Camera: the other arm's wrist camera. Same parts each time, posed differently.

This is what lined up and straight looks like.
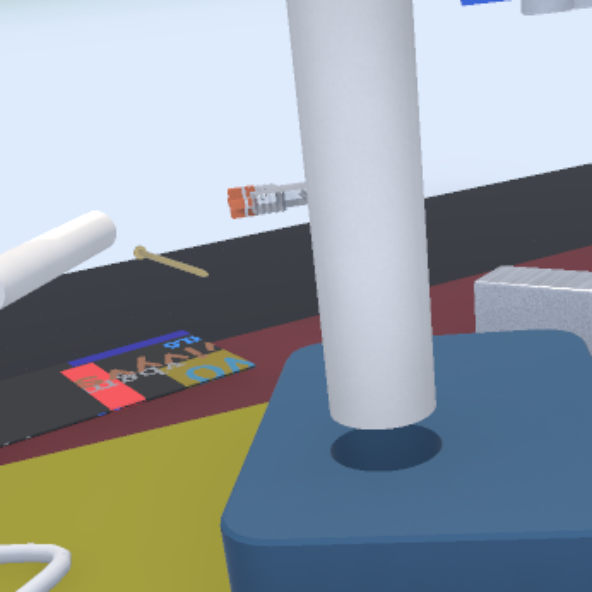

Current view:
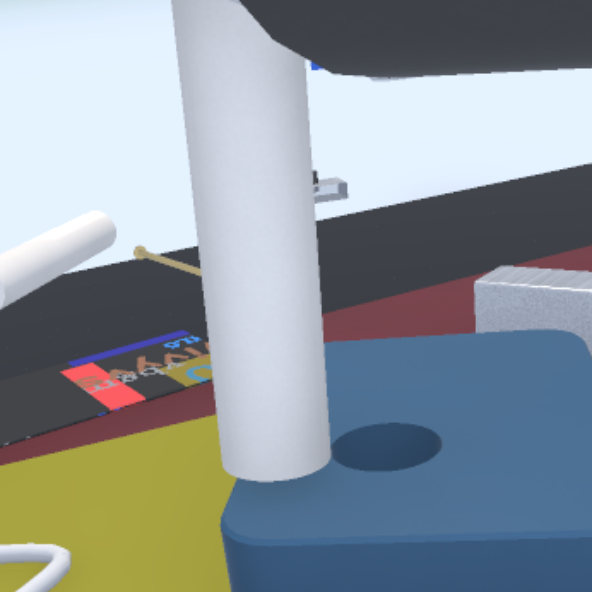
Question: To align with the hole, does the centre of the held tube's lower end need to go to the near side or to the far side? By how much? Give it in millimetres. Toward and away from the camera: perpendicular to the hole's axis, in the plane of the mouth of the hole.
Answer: far side, 7.9 mm
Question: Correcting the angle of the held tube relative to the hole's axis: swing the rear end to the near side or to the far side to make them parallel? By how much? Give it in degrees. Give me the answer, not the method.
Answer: near side, 2 degrees
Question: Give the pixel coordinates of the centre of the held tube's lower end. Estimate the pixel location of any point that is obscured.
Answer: [276, 458]
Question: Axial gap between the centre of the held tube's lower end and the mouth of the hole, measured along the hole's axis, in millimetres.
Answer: 3.6 mm

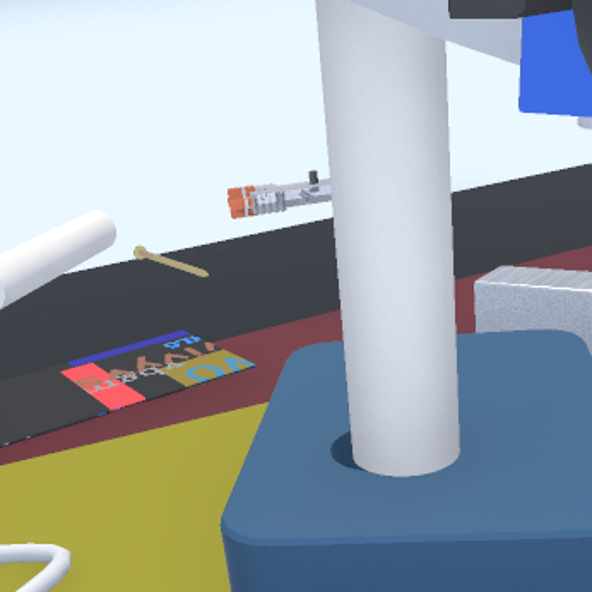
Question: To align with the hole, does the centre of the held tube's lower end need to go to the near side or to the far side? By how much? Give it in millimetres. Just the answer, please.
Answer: far side, 4.2 mm
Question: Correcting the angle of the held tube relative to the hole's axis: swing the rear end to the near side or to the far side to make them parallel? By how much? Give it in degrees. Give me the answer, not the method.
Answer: near side, 1 degree
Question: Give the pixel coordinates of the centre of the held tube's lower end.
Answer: [406, 452]
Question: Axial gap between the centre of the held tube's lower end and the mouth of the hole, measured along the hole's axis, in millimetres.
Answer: 0.3 mm
